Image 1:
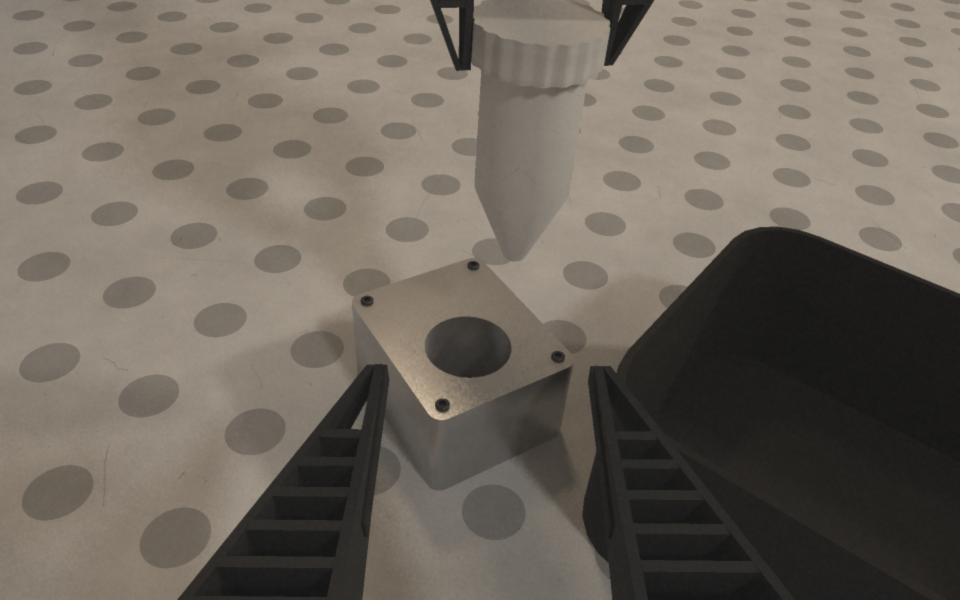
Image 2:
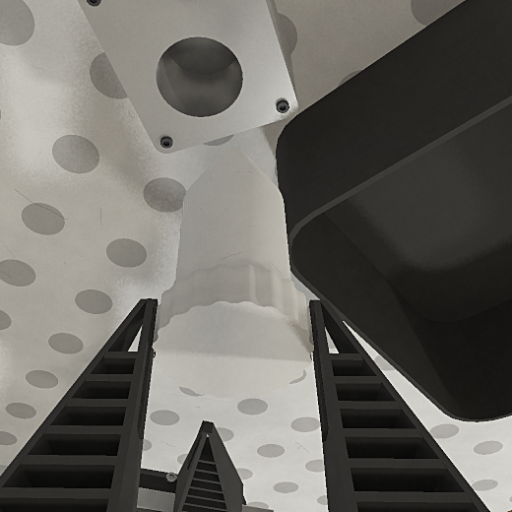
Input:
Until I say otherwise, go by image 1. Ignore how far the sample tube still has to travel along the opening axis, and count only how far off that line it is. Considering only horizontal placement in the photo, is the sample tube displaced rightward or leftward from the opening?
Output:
It's displaced rightward.
